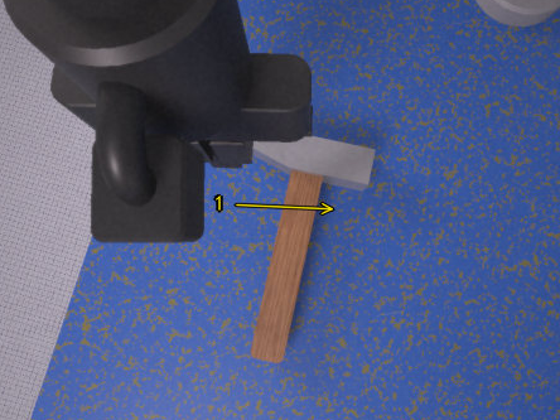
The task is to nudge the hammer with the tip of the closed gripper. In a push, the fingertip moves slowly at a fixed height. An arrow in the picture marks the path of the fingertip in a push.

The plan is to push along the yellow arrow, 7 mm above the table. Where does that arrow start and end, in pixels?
From (236, 204) to (331, 209)

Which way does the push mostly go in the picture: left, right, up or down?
right

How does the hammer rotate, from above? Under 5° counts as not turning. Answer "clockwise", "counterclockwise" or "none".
counterclockwise
